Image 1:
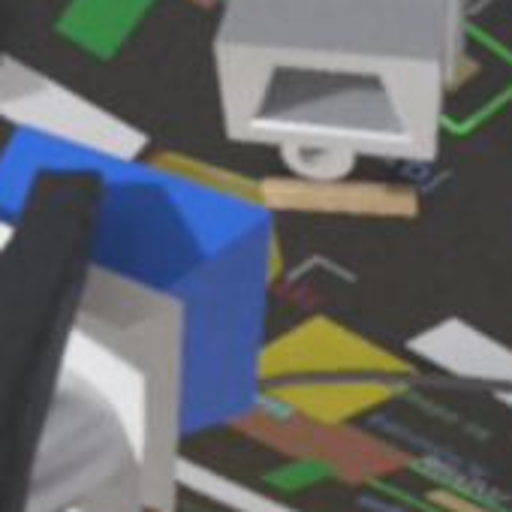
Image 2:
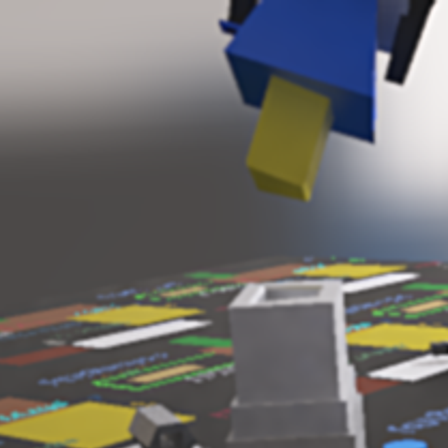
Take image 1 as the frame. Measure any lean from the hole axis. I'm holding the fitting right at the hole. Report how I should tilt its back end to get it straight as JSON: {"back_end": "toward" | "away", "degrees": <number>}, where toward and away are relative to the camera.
{"back_end": "away", "degrees": 16.1}

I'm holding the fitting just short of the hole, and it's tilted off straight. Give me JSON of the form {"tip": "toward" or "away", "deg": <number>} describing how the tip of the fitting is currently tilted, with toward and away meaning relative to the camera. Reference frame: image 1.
{"tip": "away", "deg": 16.1}

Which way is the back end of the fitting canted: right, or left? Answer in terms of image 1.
It's canted left.

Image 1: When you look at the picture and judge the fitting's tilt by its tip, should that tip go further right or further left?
The tip should go further left.

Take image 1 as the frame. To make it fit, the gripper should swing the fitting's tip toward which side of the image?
Left

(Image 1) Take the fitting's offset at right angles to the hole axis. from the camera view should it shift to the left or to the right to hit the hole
to the right

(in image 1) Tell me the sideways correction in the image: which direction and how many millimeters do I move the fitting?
Right, 17.8 mm

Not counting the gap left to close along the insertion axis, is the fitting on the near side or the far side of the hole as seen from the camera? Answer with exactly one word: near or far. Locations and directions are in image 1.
far
